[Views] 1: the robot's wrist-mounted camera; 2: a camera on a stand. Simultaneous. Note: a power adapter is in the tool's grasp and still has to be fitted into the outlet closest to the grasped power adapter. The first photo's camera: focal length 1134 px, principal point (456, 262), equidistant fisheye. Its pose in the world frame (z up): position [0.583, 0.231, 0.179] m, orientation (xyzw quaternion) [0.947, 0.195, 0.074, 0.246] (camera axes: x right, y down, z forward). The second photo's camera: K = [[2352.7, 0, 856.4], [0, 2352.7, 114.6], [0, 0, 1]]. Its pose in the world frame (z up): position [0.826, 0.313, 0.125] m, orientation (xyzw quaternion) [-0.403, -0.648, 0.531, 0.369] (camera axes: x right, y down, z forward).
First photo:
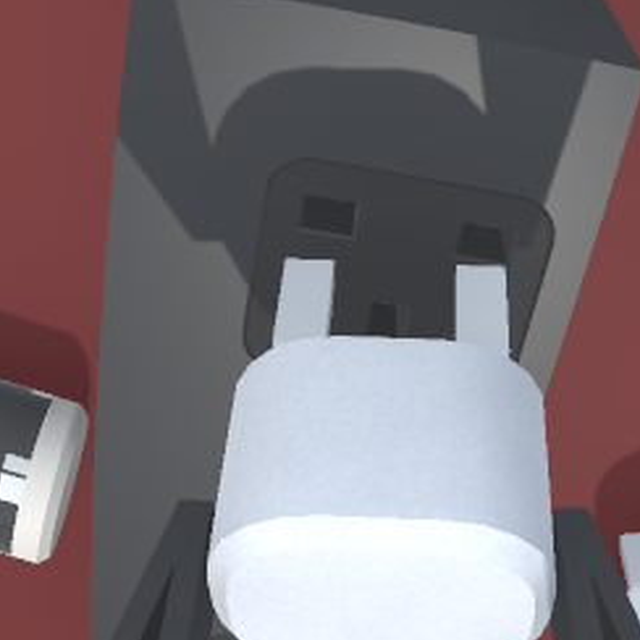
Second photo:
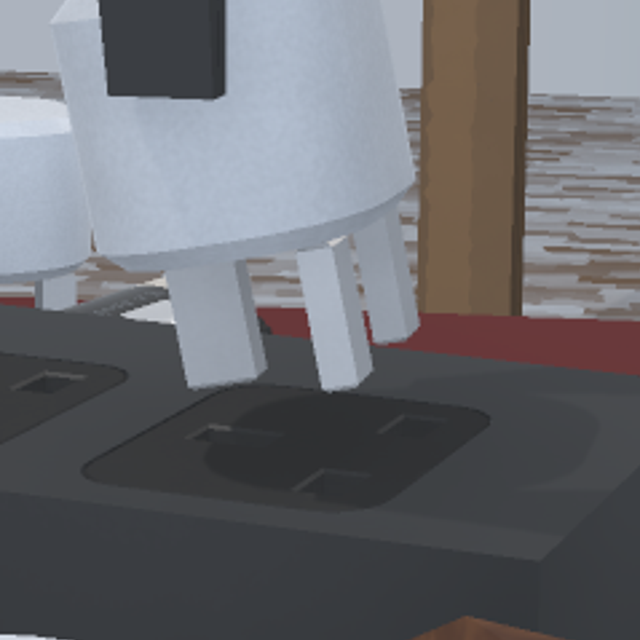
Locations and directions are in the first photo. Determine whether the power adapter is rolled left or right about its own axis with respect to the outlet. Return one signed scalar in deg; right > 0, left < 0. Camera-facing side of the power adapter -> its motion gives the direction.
-10

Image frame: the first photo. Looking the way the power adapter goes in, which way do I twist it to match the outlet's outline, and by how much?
Clockwise, 10°

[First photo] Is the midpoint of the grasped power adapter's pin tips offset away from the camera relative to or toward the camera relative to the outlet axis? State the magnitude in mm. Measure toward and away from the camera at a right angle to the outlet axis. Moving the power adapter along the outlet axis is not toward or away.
0 mm

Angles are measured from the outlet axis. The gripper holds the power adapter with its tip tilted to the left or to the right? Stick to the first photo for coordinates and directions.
The tip is tilted to the right.

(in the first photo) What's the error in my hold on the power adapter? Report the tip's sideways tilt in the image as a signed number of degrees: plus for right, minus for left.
2°

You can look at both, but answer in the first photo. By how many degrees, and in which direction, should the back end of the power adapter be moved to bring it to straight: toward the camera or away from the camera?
12°, toward the camera
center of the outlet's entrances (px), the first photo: (394, 289)
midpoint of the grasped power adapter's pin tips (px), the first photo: (393, 323)
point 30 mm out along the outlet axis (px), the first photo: (393, 418)
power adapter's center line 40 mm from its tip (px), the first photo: (382, 574)
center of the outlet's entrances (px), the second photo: (295, 443)
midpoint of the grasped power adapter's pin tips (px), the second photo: (292, 372)
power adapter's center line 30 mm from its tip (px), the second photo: (241, 112)
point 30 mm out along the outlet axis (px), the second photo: (298, 184)
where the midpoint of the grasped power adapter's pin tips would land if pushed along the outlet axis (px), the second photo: (292, 442)
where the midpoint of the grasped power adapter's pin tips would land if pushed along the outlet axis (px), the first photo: (394, 291)
